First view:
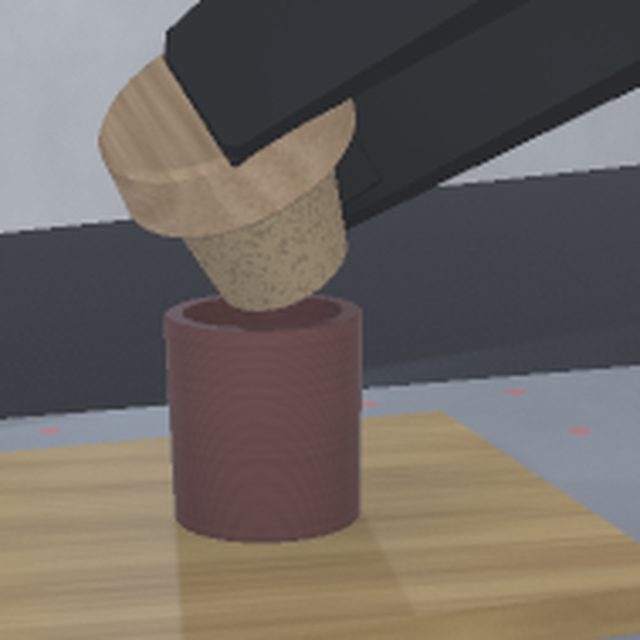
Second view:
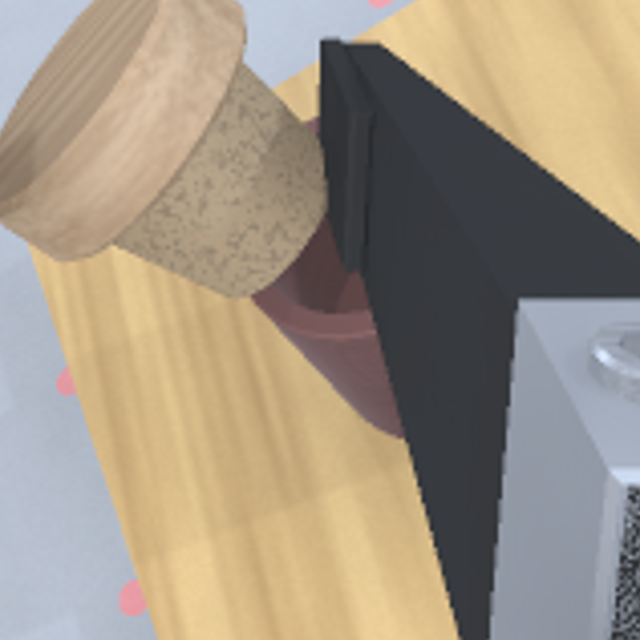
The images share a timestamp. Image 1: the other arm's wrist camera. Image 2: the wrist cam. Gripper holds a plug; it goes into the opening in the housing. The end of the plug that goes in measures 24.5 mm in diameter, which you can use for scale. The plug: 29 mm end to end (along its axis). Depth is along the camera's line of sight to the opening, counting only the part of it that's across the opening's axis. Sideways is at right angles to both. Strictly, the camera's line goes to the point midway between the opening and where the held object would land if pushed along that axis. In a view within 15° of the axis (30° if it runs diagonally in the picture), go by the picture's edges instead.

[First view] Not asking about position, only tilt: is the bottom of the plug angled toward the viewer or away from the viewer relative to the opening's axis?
Away

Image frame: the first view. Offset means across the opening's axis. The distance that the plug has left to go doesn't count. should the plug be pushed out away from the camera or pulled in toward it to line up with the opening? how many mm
pushed out away from the camera, 7 mm

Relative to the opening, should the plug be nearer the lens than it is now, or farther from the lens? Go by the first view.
Farther

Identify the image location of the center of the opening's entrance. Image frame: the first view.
(262, 310)

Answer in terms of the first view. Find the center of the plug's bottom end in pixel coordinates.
(282, 264)

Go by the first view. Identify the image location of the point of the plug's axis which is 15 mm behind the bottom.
(247, 178)

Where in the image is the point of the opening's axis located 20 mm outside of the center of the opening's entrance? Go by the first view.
(259, 172)

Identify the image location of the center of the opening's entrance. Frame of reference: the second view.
(352, 213)

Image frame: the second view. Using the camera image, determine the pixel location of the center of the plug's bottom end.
(274, 220)

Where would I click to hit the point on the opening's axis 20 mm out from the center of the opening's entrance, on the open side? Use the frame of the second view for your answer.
(285, 125)

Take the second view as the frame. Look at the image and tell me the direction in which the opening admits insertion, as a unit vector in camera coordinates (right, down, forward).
[0.46, 0.58, 0.68]

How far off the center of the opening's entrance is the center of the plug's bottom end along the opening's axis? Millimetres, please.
8 mm

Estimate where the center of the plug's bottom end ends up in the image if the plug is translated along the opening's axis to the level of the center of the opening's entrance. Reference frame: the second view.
(301, 253)

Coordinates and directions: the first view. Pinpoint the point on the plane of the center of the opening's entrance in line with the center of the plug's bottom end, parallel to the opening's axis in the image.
(283, 319)

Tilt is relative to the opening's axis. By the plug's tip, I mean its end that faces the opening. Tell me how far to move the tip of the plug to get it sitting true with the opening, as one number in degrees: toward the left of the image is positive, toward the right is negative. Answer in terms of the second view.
15°

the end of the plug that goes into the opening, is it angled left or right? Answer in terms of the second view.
right

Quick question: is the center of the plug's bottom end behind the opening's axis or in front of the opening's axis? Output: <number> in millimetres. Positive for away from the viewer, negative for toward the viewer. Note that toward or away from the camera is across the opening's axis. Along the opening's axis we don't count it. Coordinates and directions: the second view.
0
